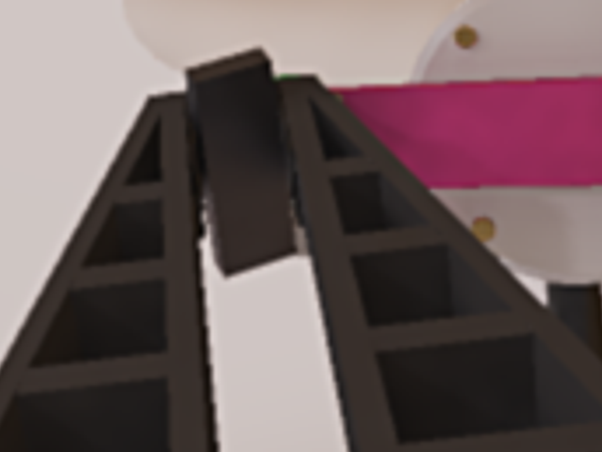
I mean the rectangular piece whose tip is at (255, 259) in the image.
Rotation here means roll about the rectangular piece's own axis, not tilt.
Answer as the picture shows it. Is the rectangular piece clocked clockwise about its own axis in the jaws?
No
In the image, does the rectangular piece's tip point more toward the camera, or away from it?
Away
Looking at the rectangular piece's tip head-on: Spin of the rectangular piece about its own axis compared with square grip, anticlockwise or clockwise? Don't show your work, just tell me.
Clockwise
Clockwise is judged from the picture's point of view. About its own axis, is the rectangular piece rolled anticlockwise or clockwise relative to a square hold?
Anticlockwise
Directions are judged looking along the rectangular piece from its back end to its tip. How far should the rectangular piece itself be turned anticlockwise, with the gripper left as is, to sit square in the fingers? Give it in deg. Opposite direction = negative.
-17.7
